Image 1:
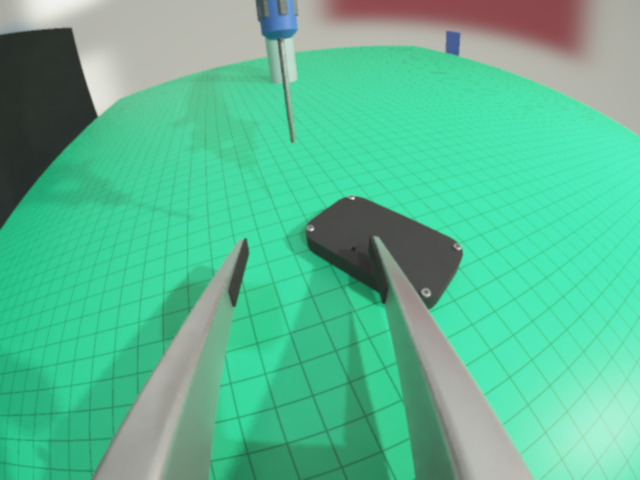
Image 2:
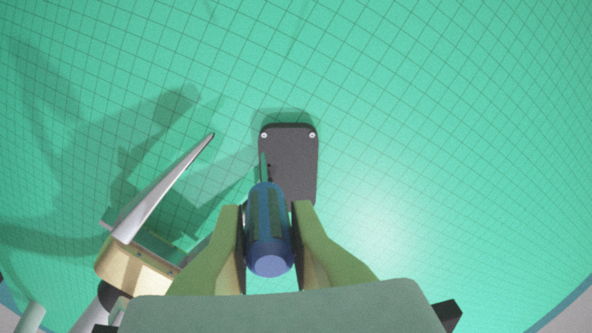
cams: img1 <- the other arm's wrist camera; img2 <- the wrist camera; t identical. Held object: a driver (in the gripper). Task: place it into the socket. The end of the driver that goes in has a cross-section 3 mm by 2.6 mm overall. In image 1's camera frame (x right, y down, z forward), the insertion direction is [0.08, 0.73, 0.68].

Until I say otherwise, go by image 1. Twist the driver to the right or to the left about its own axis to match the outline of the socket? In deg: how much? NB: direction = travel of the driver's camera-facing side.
Unclear from this view: somewhere between 37 deg left and 18 deg right. I'd look again from closer, or from another side.
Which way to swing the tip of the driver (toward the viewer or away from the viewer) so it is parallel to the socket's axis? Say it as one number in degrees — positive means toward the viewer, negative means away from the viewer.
-10
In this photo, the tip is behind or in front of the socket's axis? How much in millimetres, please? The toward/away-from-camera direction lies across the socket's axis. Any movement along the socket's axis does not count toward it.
26.3 mm behind
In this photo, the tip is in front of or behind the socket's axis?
Behind
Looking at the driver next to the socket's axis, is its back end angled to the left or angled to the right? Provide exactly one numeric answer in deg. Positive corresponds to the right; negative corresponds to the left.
-1
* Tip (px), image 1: (293, 142)
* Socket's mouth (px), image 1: (352, 248)
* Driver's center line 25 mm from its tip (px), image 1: (286, 91)
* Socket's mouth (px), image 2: (268, 165)
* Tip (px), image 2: (263, 154)
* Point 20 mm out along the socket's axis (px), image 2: (267, 179)
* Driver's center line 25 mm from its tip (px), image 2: (264, 171)
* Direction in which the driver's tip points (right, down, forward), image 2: [-0.12, -0.40, 0.91]
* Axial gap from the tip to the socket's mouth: 47.9 mm
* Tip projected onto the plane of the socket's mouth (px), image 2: (268, 124)
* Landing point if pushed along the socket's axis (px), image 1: (304, 219)
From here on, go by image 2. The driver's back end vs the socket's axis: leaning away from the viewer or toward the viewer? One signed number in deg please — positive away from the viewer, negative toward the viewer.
-8
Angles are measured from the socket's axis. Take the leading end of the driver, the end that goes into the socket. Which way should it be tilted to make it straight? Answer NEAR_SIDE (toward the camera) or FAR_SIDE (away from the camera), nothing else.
NEAR_SIDE
